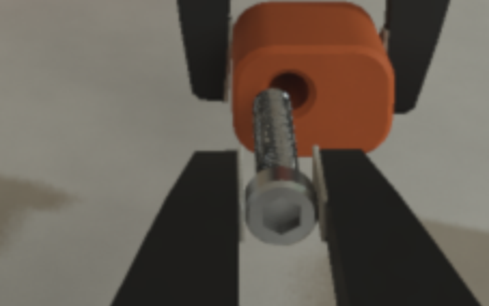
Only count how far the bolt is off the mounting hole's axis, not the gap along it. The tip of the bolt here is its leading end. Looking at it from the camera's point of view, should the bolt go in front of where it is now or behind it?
front

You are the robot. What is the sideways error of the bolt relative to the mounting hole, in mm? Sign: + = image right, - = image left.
-3.8 mm

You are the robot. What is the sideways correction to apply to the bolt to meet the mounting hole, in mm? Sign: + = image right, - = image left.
+3.8 mm

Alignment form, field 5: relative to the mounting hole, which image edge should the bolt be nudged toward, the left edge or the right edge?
Right edge
